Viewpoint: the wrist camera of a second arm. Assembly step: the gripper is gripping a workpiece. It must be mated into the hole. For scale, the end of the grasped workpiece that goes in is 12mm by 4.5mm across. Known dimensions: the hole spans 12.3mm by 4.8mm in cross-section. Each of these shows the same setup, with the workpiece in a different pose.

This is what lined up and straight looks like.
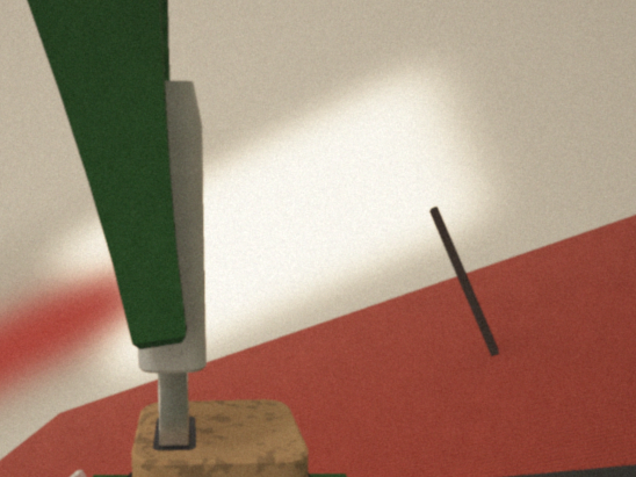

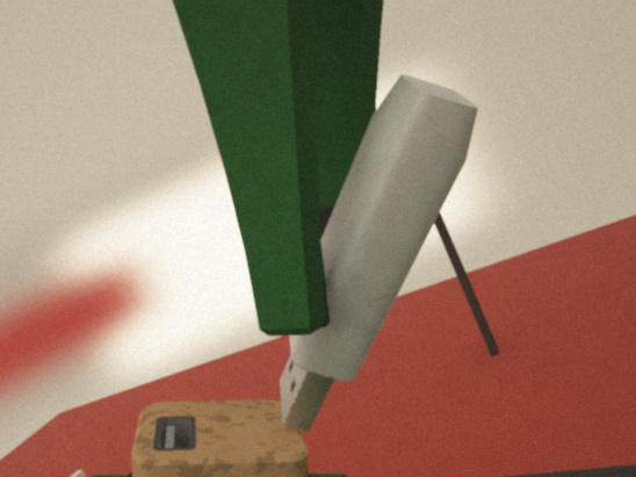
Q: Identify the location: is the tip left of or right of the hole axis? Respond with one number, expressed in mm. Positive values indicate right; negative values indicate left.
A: 19.4
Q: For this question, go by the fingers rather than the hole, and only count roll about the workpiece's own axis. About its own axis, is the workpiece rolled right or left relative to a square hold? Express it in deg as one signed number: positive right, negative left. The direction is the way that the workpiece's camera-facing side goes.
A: 31
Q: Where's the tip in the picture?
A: (293, 405)
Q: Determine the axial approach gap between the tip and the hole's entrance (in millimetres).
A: 2.6

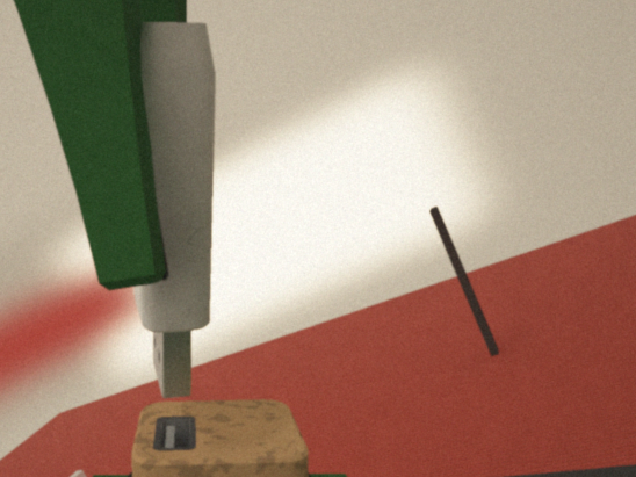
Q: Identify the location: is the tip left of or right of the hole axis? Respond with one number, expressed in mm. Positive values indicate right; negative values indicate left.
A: -0.4
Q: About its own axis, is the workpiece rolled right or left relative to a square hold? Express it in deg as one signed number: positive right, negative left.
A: 21
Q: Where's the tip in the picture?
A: (171, 379)
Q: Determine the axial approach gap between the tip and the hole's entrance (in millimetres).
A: 8.2

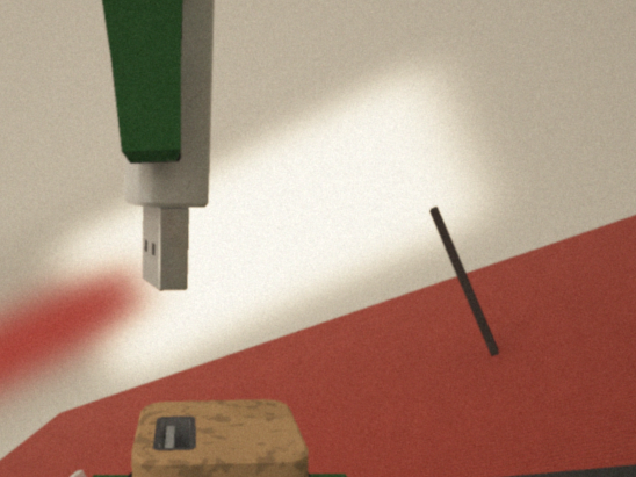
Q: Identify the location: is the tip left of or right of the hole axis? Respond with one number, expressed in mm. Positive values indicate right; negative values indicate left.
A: -1.2
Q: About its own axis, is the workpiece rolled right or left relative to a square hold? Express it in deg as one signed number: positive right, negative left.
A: 16
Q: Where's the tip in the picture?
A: (163, 284)
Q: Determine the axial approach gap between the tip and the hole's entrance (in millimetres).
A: 24.4

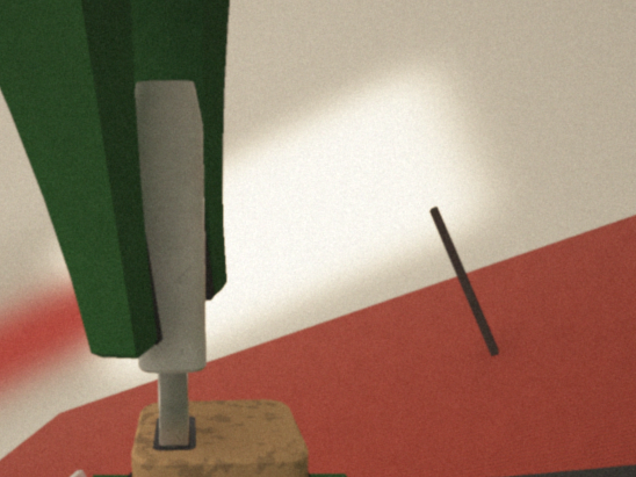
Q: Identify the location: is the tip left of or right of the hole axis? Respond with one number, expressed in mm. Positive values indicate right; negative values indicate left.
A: 0.0
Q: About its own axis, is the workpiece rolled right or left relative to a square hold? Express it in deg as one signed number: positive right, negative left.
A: 25
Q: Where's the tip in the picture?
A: (175, 431)
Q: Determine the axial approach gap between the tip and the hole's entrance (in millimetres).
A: 0.2

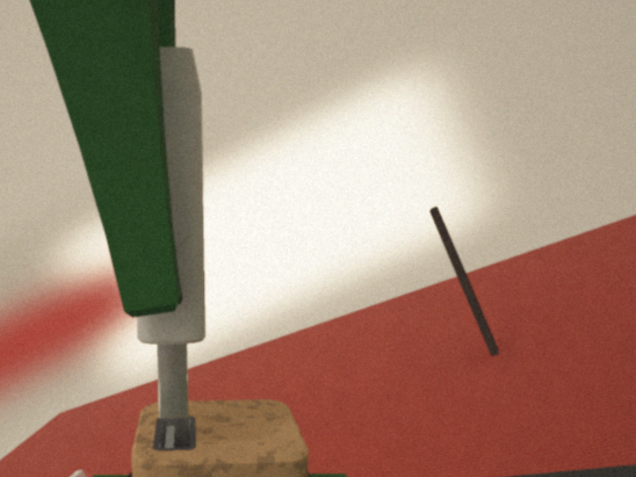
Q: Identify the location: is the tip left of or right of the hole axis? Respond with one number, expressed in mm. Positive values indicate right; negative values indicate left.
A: 0.0
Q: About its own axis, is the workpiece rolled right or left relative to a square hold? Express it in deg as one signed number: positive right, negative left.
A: 3
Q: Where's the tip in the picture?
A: (174, 405)
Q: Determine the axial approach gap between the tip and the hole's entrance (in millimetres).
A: 4.5

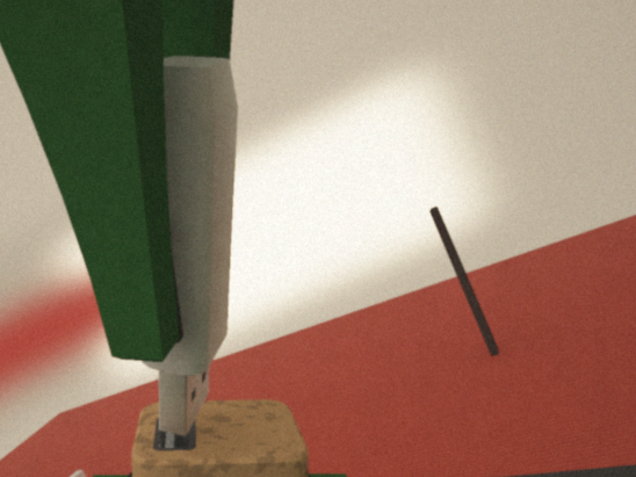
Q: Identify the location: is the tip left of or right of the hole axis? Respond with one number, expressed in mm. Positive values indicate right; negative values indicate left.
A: 1.6
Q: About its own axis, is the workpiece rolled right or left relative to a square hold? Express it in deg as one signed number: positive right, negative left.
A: 0
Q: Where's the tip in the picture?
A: (184, 411)
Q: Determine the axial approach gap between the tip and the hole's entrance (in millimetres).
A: 3.2

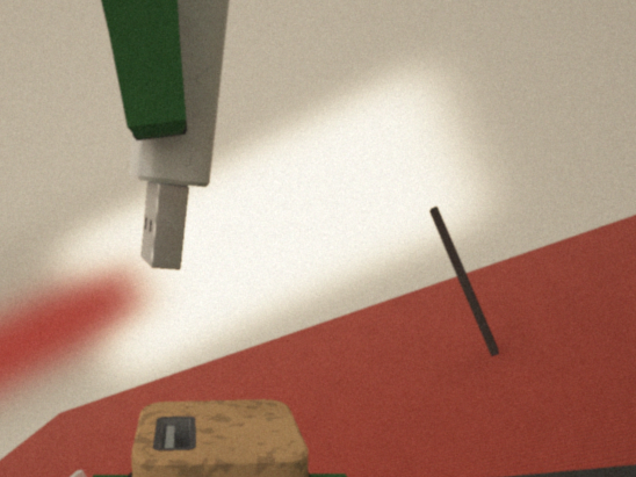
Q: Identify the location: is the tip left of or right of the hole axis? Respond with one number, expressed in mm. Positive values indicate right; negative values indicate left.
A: -1.7
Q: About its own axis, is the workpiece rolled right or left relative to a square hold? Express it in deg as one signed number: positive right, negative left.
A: 11
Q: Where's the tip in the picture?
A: (159, 263)
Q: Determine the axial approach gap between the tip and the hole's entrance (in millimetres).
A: 27.7
